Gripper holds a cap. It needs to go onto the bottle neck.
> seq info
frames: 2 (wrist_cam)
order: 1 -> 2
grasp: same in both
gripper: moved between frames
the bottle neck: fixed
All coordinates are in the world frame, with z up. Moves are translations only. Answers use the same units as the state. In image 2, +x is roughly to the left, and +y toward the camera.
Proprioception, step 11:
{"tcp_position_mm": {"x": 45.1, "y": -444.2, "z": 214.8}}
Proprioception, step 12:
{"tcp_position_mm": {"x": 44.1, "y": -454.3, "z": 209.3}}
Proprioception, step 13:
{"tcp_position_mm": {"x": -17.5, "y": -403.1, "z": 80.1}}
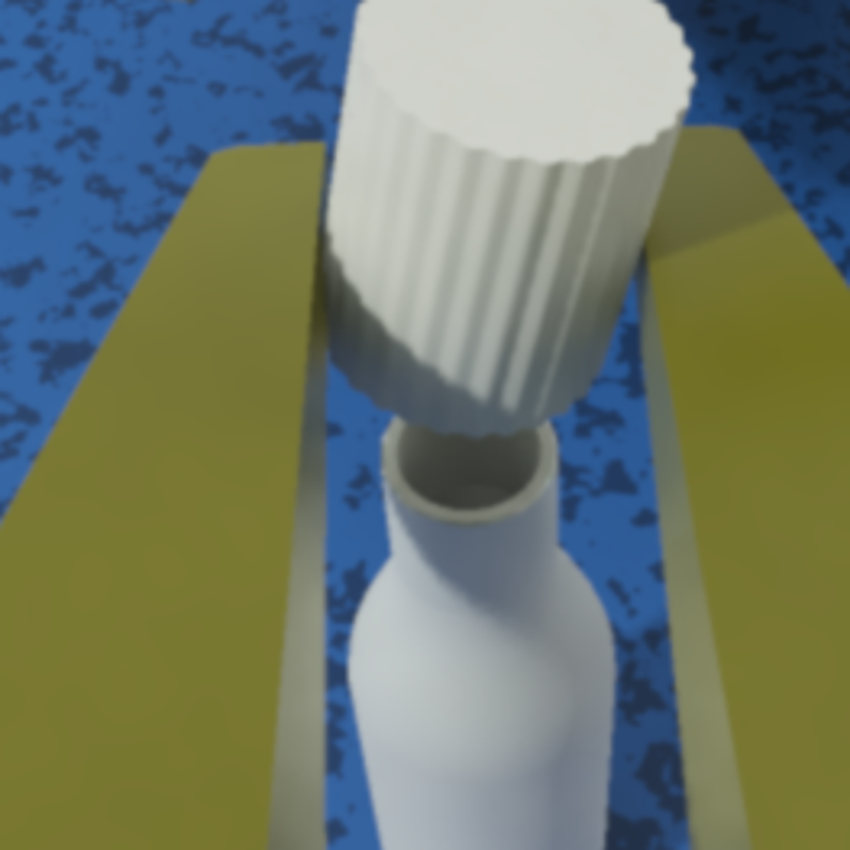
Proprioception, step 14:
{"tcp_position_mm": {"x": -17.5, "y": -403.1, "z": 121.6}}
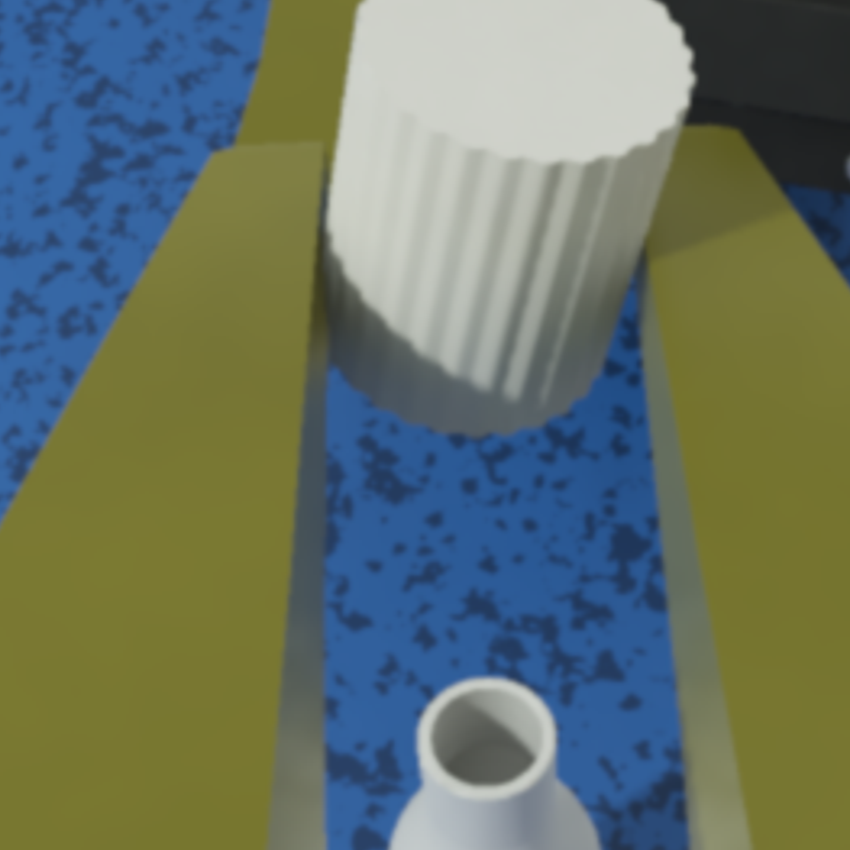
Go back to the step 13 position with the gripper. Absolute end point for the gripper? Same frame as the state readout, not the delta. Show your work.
Now at {"x": -17.5, "y": -403.1, "z": 121.6}
Move by {"x": 0.0, "y": 0.0, "z": -41.5}
x: -17.5 + 0.0 = -17.5
y: -403.1 + 0.0 = -403.1
z: 121.6 - 41.5 = 80.1
So: {"x": -17.5, "y": -403.1, "z": 80.1}

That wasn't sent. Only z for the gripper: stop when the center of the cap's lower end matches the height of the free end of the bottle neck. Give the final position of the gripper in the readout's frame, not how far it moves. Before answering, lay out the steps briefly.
Now at {"x": -17.5, "y": -403.1, "z": 121.6}
Move by {"x": 0.0, "y": 0.0, "z": -52.8}
x: -17.5 + 0.0 = -17.5
y: -403.1 + 0.0 = -403.1
z: 121.6 - 52.8 = 68.8
So: {"x": -17.5, "y": -403.1, "z": 68.8}
